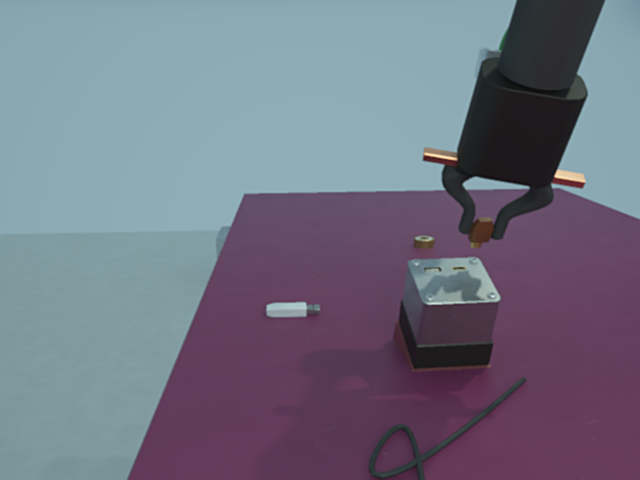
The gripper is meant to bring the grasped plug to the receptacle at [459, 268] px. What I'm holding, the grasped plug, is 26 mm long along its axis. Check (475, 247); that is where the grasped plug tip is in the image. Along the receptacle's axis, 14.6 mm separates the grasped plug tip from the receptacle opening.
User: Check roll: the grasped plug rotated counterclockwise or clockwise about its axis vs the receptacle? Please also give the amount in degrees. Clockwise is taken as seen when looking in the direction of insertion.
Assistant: Unclear from this view: probably between 22 deg clockwise and 15 deg counterclockwise. A closer look or another angle would help.
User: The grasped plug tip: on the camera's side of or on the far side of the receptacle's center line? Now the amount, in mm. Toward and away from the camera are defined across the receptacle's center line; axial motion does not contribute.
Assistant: far side, 9 mm
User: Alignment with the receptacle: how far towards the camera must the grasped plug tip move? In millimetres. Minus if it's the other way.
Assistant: 9
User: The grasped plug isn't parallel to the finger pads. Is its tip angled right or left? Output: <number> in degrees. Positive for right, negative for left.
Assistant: 0
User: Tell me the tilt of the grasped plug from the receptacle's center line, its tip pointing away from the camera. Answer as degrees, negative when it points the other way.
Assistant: 6
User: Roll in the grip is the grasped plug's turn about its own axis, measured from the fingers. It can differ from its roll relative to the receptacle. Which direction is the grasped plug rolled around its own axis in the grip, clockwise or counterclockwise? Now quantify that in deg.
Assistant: Can't tell exactly from this view: probably between 14 deg counterclockwise and 51 deg counterclockwise. A closer look or another angle would help.
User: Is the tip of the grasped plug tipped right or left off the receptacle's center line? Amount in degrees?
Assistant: left, 6 deg
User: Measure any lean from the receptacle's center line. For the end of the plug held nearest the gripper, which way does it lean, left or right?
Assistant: right
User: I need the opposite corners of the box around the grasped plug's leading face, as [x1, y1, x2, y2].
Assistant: [470, 245, 481, 248]
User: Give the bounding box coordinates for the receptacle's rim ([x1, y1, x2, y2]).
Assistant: [452, 267, 465, 270]
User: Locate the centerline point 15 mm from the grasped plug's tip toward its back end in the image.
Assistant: (481, 231)
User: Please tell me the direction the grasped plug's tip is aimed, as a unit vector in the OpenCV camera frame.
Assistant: [-0.09, 0.75, 0.65]
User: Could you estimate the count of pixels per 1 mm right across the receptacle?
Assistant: 1.4
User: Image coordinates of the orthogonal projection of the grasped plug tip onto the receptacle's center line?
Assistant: (462, 251)
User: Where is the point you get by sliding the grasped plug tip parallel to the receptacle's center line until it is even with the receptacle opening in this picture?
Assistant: (472, 263)
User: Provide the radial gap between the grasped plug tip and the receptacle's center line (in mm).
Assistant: 13 mm
